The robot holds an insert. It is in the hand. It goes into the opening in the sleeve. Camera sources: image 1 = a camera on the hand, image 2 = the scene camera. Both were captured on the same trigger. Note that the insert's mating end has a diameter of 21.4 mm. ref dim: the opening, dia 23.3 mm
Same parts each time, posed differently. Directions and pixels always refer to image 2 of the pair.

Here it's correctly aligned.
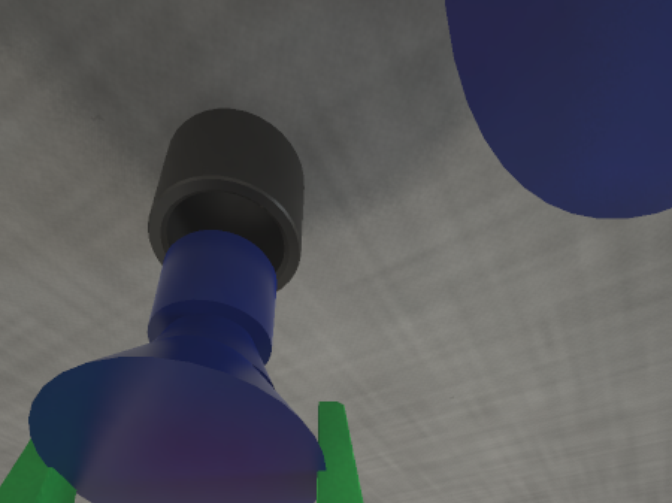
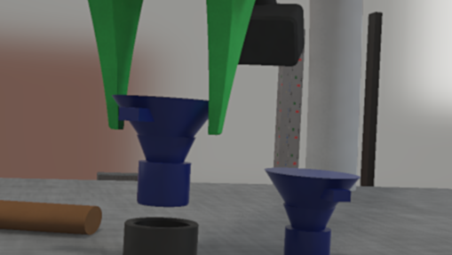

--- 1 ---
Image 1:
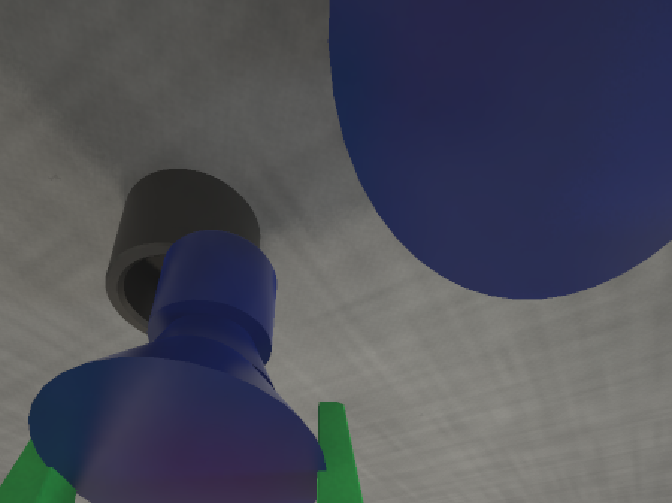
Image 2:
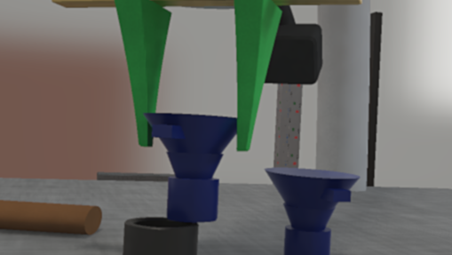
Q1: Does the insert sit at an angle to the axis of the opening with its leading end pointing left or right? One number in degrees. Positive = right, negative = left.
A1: 0
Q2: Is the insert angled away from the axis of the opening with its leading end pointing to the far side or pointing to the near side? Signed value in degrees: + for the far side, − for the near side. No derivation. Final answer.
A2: -2
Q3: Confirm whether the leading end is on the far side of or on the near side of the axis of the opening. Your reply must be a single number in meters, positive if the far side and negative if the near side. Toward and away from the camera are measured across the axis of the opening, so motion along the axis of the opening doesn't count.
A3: 0.005
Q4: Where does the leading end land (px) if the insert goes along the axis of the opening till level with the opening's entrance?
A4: [191, 221]
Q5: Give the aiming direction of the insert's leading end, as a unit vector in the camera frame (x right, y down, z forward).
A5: [-0.04, 1.00, -0.04]
